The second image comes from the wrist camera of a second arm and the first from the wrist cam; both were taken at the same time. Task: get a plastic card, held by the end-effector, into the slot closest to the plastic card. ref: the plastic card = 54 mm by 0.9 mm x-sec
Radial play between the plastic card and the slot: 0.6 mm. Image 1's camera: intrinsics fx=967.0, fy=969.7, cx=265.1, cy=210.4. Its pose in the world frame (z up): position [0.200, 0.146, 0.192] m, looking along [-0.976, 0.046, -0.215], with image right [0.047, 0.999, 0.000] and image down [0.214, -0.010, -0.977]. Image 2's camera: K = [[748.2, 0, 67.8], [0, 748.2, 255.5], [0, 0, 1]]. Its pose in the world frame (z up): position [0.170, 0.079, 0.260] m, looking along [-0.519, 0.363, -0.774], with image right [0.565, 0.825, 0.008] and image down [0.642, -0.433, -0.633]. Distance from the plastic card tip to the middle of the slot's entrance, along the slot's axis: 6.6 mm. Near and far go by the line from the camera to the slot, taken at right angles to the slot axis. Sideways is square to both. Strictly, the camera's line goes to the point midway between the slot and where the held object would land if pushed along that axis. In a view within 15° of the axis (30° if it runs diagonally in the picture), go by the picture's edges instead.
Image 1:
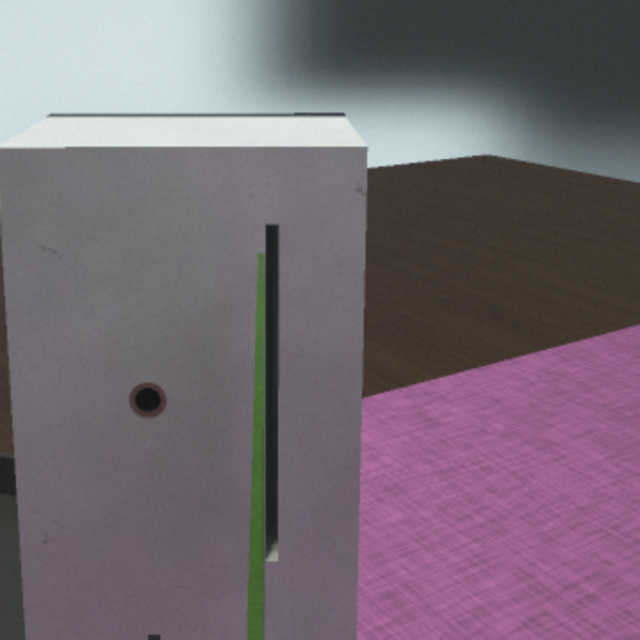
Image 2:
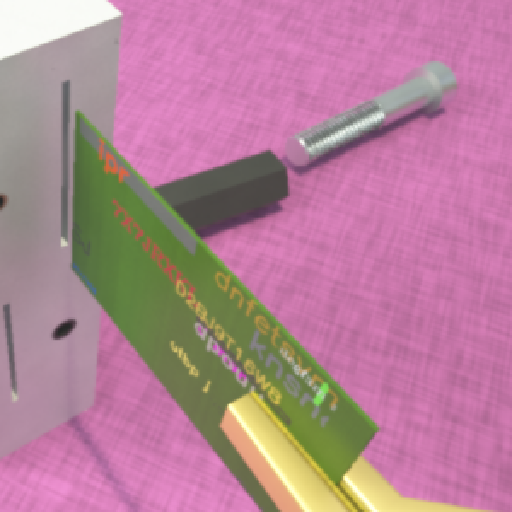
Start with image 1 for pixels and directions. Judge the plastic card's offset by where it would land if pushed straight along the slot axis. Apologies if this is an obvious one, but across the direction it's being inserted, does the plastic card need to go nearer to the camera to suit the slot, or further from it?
nearer
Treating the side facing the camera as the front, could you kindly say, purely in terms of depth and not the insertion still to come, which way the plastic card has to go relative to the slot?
Toward the front
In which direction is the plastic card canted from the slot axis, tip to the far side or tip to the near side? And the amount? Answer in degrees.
Near side, 0.4°
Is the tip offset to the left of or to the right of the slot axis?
Left
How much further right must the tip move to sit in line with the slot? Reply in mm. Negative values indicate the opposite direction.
1.7
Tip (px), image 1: x=261, y=429
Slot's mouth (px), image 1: x=271, y=399
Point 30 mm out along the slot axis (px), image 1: x=276, y=498
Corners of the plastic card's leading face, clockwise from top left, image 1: x=257, y=261, x=264, y=261, x=264, y=584, x=258, y=584
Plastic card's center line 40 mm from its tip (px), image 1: x=259, y=595
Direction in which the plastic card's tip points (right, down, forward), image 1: [0.00, -0.22, 0.97]
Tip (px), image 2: x=74, y=197
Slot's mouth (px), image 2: x=65, y=173
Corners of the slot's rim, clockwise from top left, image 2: x=62, y=83, x=70, y=80, x=68, y=243, x=61, y=246
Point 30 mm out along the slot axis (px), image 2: x=137, y=253
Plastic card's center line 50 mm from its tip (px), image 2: x=203, y=350
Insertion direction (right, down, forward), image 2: [-0.54, -0.66, 0.53]
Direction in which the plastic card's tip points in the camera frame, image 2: [-0.53, -0.67, 0.53]
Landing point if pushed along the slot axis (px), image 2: x=59, y=181
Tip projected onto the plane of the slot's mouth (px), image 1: x=260, y=411
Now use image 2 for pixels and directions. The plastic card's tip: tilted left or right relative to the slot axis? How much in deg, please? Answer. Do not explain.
Right, 0.8°
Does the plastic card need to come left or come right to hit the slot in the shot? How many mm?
Right, 2.4 mm
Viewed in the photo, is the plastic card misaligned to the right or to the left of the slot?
Left
